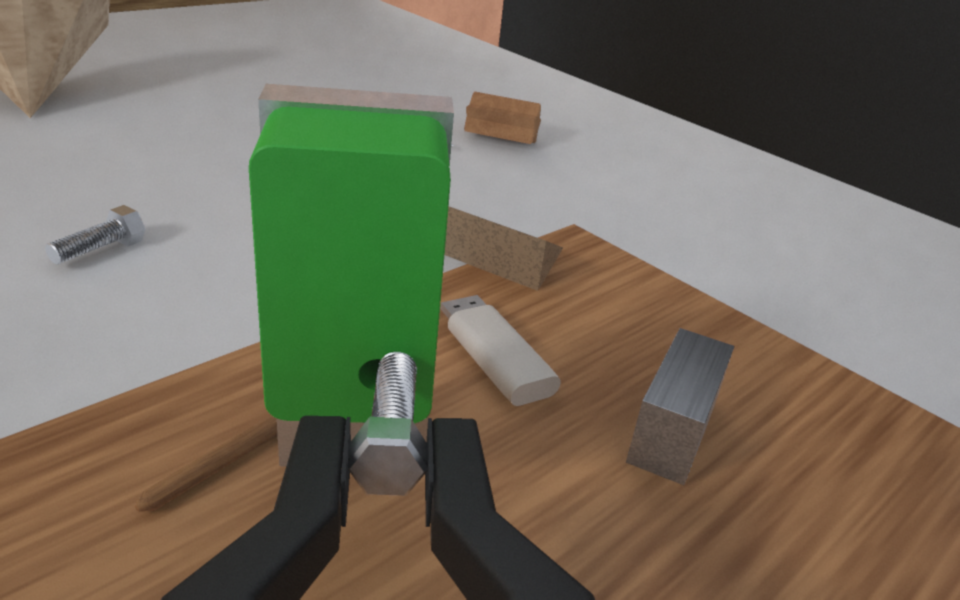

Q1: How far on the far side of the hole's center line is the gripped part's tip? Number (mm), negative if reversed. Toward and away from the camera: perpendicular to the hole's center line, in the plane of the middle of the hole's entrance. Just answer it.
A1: -3
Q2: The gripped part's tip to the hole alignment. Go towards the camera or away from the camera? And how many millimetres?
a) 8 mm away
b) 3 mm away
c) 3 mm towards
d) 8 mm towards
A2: b
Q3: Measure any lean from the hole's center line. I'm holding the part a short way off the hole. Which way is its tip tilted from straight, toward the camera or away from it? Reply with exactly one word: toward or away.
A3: away
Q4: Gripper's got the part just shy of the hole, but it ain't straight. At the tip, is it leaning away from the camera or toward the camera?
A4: Away
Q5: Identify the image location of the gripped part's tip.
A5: (397, 367)
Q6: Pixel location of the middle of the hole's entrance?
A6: (378, 375)
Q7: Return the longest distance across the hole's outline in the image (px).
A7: 40
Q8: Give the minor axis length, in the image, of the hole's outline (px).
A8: 31
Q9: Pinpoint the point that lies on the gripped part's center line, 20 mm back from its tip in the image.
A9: (391, 425)
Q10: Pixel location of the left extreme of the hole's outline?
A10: (358, 374)
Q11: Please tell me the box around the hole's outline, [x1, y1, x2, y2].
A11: [358, 359, 398, 390]
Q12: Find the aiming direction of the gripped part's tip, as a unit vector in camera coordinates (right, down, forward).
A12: [-0.03, -0.48, 0.87]
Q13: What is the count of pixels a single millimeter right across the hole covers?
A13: 4.8
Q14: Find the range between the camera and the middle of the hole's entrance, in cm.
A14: 16.8 cm
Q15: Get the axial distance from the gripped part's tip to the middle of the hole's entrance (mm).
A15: 2
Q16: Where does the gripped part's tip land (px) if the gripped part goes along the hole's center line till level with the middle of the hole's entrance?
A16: (397, 362)
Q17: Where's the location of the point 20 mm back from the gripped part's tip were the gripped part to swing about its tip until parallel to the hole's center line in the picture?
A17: (396, 432)
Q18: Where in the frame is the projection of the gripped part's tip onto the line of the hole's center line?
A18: (378, 379)
